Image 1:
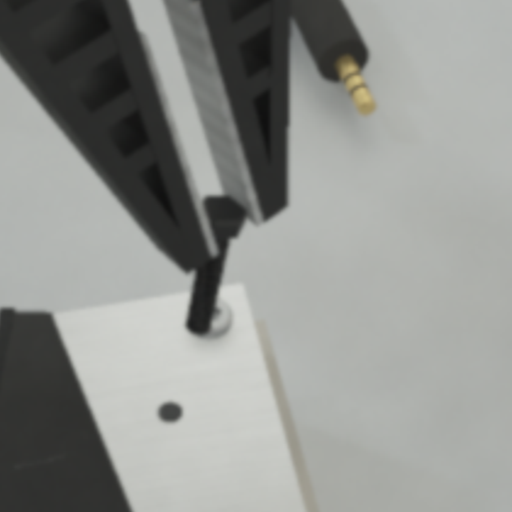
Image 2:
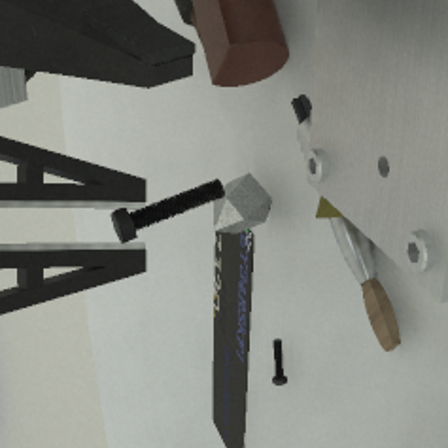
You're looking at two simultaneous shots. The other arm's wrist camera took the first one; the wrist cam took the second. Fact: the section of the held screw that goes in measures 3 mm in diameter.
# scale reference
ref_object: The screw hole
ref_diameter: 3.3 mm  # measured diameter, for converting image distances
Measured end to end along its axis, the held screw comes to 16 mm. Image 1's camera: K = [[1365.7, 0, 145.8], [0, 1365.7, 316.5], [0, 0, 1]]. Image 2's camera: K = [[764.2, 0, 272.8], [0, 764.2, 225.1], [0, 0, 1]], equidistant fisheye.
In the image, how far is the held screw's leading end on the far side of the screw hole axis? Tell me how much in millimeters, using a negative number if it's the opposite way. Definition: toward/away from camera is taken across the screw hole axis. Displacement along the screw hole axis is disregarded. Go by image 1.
-6

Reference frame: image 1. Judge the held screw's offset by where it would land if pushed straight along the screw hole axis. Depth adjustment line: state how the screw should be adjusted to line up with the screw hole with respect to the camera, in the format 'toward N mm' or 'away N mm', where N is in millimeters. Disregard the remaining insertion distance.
away 6 mm

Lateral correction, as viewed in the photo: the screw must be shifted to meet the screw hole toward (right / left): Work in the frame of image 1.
Left

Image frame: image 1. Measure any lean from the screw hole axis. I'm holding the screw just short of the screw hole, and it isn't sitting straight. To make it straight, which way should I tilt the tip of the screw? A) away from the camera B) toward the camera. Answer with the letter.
A

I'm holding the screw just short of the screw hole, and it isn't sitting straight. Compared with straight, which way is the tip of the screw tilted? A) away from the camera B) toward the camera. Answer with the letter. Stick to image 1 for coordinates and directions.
B

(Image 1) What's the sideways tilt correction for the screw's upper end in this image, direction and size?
Left, 11°

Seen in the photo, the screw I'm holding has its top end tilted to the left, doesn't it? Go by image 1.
No
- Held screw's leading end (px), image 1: (197, 327)
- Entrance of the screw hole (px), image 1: (170, 412)
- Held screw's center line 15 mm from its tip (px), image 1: (220, 219)
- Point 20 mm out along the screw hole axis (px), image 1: (162, 309)
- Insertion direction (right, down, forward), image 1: [0.06, 0.63, 0.77]
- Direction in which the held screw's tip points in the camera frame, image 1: [-0.13, 0.73, 0.67]
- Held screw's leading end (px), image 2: (220, 187)
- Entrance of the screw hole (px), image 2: (383, 166)
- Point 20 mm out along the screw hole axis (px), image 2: (258, 181)
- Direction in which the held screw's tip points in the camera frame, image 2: [0.87, -0.36, 0.34]
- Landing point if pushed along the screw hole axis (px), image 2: (362, 170)
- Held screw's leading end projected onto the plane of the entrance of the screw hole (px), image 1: (203, 448)
